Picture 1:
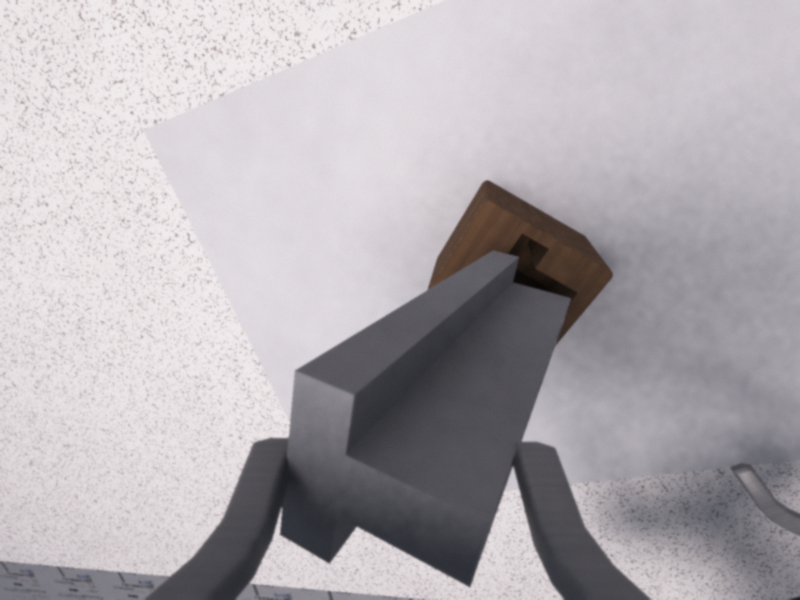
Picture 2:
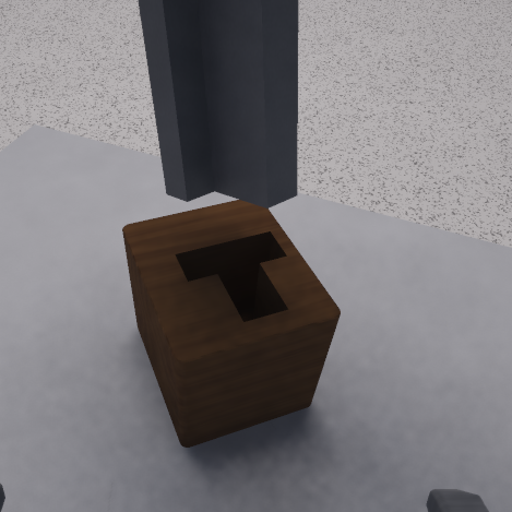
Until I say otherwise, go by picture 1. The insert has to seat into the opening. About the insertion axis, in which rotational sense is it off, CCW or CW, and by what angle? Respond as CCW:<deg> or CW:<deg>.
CCW:20
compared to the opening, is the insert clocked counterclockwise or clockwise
counterclockwise
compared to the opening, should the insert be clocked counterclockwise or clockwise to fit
clockwise
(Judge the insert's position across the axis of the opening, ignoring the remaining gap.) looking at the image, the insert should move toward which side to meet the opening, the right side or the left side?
the right side
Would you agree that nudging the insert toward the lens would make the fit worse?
Yes
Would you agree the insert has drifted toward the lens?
Yes
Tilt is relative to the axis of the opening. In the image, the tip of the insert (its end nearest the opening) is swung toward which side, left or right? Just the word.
right
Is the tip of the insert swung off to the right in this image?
Yes.
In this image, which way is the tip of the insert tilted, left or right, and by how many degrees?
Right, 12 degrees
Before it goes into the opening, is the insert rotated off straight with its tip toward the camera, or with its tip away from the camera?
It's rotated with its tip away from the camera.
